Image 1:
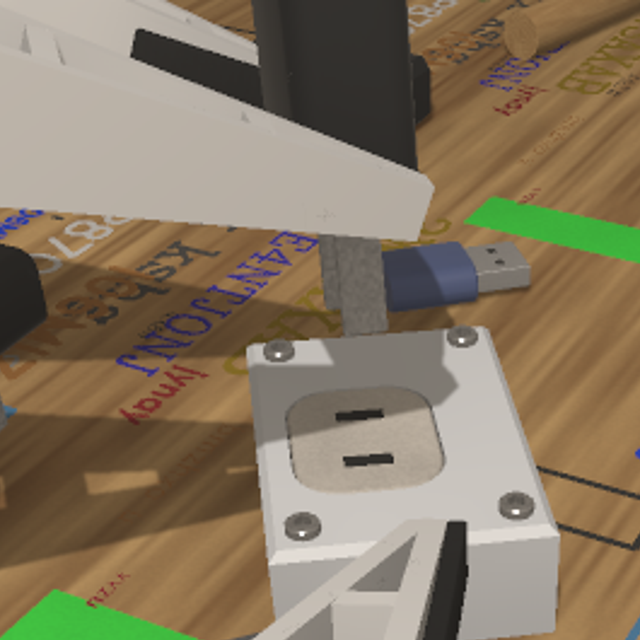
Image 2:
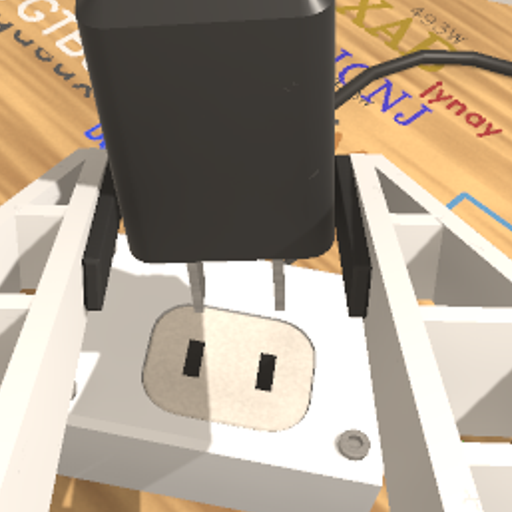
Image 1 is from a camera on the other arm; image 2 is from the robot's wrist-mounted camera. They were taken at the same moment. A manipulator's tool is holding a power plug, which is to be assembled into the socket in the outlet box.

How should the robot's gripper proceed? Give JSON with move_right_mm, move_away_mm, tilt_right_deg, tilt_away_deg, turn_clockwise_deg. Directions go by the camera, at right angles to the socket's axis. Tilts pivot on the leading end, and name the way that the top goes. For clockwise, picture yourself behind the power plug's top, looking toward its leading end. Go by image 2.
{"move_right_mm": 0.6, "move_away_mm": 0.1, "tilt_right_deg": 10, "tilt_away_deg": 1, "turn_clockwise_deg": 7}
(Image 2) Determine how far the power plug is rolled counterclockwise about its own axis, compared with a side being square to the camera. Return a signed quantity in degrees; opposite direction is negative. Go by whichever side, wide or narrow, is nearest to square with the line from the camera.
-6
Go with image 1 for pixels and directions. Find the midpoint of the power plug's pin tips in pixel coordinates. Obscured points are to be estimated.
[355, 320]
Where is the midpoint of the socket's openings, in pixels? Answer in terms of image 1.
[364, 437]
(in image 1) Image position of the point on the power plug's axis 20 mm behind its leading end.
[342, 179]
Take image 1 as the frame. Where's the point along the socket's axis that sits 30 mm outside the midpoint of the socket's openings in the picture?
[352, 257]
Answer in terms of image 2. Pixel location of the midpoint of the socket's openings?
[229, 365]
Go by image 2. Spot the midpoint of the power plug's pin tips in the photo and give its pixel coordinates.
[240, 296]
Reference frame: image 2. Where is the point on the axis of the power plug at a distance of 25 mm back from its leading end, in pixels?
[228, 189]
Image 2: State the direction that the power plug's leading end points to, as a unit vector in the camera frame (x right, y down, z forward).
[0.11, 0.60, 0.79]
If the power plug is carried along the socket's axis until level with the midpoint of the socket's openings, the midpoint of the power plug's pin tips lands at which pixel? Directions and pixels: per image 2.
[226, 364]
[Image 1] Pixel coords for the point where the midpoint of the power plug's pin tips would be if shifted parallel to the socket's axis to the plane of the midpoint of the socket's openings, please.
[363, 435]
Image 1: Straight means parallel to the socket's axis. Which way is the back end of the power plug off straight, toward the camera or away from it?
Away from the camera, by 10°.
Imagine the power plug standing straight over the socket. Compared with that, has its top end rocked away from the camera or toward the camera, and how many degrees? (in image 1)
Away from the camera, 10 degrees.
